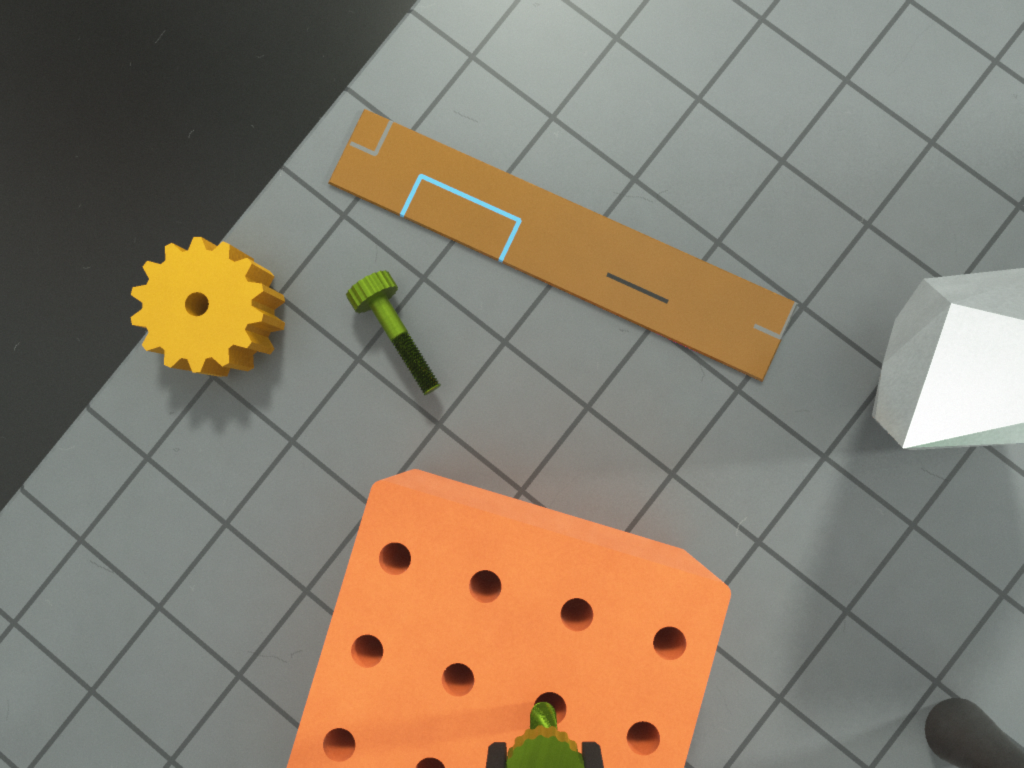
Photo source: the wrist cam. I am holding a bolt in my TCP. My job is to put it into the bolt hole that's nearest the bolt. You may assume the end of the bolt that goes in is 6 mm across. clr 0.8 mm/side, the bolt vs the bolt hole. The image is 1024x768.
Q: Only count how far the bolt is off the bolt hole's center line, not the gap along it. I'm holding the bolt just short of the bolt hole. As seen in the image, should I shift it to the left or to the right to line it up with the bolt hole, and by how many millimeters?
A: To the right, 1.6 mm
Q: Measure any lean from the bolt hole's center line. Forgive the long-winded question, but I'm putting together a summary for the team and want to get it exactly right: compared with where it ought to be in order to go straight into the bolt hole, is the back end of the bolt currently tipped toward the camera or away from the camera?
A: Toward
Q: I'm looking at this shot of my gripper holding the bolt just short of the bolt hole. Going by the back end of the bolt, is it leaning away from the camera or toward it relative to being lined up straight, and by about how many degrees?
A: Toward the camera, 6°
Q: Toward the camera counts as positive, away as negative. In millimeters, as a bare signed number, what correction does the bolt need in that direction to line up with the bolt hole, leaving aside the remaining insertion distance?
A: 0.8
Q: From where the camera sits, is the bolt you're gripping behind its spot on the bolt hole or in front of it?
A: Behind
